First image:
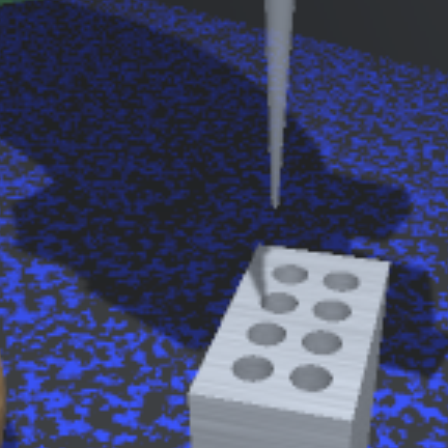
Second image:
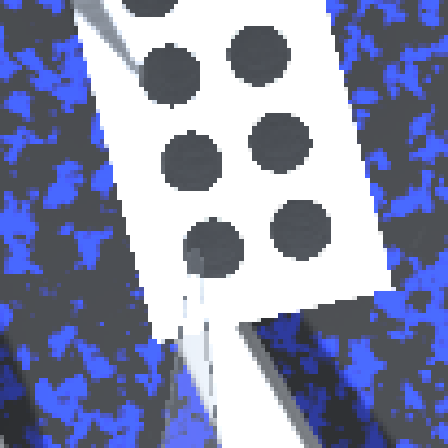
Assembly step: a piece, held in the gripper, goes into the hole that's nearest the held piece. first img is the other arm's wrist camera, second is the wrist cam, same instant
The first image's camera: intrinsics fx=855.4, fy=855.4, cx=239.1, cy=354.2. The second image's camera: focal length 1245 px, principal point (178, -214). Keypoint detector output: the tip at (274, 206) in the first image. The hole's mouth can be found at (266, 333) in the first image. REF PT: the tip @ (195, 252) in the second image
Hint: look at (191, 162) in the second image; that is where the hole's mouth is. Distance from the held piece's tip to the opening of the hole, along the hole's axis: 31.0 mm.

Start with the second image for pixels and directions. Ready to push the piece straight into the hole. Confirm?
Yes. It's lined up and straight, so push it straight in.
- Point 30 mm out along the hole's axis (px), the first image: (268, 212)
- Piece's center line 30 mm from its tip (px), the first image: (278, 53)
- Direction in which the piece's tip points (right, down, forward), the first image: [0.00, 0.78, 0.62]
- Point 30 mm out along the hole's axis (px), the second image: (188, 256)
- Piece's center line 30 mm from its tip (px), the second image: (192, 398)
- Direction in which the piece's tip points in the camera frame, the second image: [0.02, -0.05, 1.00]
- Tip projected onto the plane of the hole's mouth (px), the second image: (198, 156)
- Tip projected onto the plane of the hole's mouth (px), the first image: (271, 332)
